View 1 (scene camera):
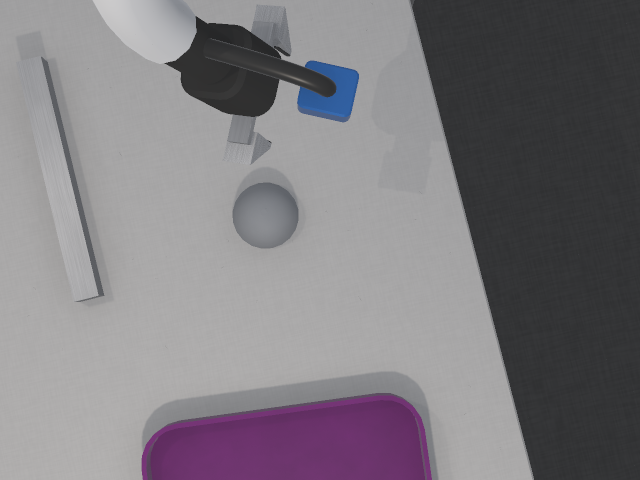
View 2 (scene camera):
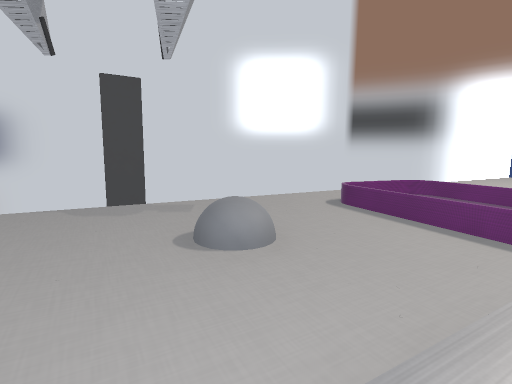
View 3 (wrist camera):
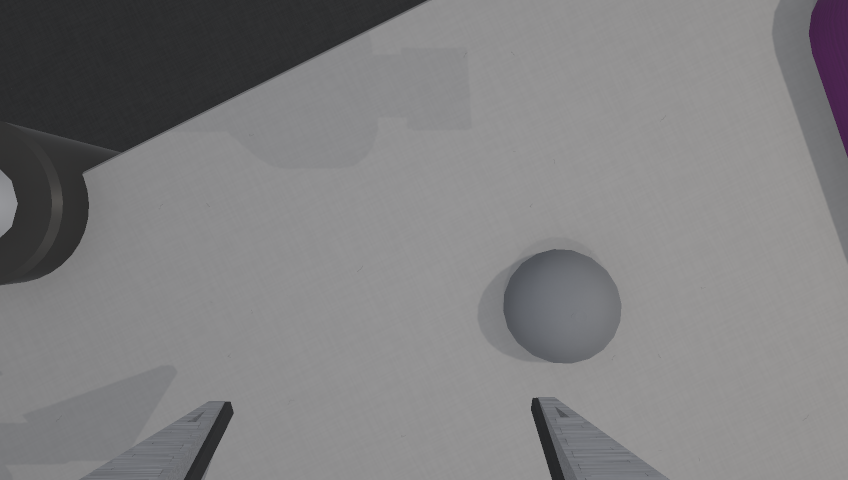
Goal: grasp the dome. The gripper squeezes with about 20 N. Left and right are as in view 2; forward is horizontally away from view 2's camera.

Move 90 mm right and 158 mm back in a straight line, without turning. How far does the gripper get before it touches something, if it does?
All the way
